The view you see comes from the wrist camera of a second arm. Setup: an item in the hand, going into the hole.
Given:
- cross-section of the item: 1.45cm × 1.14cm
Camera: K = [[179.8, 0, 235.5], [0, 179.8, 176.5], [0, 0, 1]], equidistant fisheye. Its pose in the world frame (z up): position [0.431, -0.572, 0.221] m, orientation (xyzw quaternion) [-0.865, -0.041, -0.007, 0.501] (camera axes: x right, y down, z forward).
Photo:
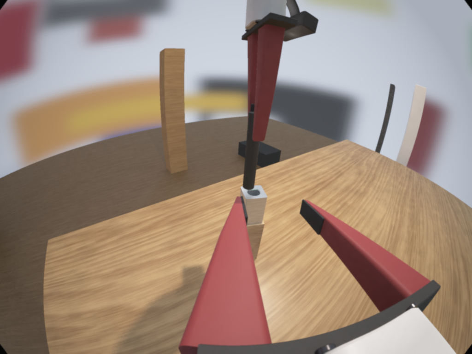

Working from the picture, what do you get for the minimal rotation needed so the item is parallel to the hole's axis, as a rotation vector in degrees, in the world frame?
[0, 0, 0]
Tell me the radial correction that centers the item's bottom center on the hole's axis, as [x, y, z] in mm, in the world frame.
[7.7, 2.0, 0.0]
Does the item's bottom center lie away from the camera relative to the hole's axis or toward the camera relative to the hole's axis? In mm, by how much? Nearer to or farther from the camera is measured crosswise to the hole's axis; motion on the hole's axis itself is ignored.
Hard to tell from this view: somewhere between 8.0 mm toward and 2.0 mm away. I'd look again from closer, or from another side.
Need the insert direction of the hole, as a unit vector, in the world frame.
[0.00, 0.00, -1.00]
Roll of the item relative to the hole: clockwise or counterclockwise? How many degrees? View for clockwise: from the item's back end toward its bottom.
Hard to tell from this view: somewhere between 9° clockwise and 28° counterclockwise. A closer look or another angle would help.
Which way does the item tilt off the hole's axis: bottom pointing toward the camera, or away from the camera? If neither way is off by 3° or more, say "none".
none
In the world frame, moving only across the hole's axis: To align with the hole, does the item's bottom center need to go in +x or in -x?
+x
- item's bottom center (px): (248, 186)
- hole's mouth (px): (253, 191)
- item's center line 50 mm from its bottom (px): (252, 149)
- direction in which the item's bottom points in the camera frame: [-0.05, 0.87, 0.50]
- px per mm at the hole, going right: 0.8
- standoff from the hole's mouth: 8.2 mm
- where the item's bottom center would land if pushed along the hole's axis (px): (247, 192)
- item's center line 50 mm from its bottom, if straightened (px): (252, 149)
